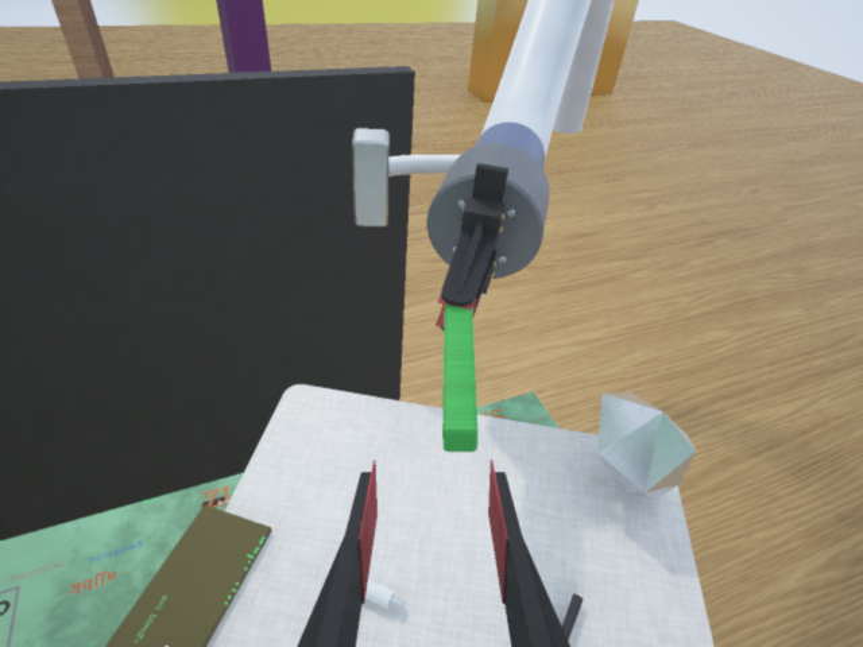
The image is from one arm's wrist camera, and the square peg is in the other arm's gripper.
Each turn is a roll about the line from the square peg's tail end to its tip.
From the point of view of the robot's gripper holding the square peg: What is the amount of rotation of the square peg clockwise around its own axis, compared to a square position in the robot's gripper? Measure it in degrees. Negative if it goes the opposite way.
6

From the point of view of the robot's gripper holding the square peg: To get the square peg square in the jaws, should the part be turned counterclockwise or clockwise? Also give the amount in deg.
counterclockwise, 6 deg
